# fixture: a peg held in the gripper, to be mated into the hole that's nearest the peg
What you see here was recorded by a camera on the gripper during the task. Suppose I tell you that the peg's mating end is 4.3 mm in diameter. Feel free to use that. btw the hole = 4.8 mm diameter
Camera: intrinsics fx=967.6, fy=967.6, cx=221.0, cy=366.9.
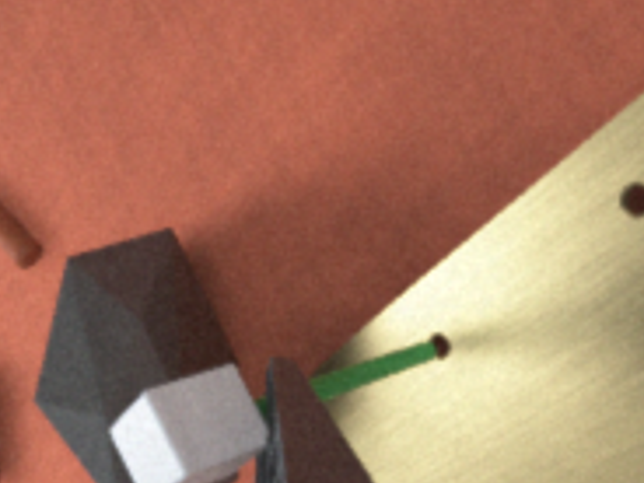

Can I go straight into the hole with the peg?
Yes. It's lined up and straight, so push it straight in.
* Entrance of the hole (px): (439, 346)
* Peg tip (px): (427, 351)
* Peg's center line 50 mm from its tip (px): (233, 420)
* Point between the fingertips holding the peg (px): (276, 383)
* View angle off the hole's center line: 41°
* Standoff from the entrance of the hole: 3.7 mm
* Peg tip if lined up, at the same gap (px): (427, 350)
